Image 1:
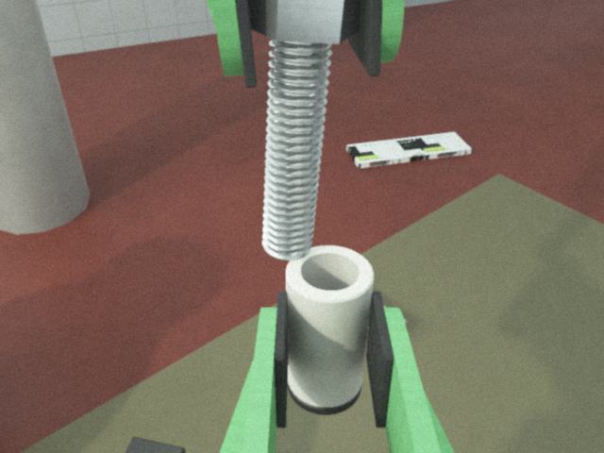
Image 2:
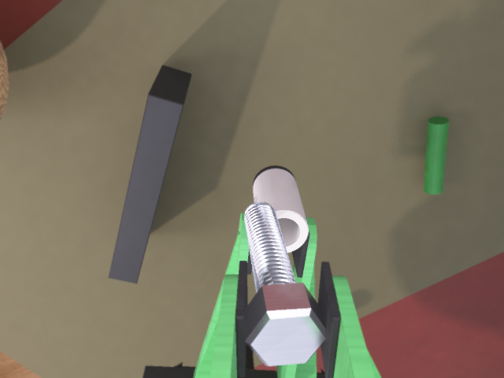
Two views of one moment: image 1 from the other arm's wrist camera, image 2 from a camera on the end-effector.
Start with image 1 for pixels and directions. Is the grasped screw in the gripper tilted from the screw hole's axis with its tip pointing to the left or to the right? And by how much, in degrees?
4° left
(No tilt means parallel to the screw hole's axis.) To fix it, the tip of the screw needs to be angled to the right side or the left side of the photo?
It needs to be angled to the right side.
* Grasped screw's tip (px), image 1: (287, 246)
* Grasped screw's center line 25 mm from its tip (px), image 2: (269, 255)
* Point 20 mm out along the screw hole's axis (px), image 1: (333, 195)
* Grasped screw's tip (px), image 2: (259, 214)
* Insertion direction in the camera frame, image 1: [-0.01, 0.82, 0.57]
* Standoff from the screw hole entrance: 0.9 mm
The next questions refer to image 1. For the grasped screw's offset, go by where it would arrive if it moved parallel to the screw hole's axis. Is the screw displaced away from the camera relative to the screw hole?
Yes
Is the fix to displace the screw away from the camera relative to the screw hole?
No
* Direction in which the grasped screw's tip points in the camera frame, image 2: [-0.10, -0.47, 0.88]
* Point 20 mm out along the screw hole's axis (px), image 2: (288, 265)
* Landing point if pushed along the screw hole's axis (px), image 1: (287, 249)
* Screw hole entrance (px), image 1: (329, 271)
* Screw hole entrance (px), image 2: (282, 232)
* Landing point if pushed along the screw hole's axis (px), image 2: (259, 213)
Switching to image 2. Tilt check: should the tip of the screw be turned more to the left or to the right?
right
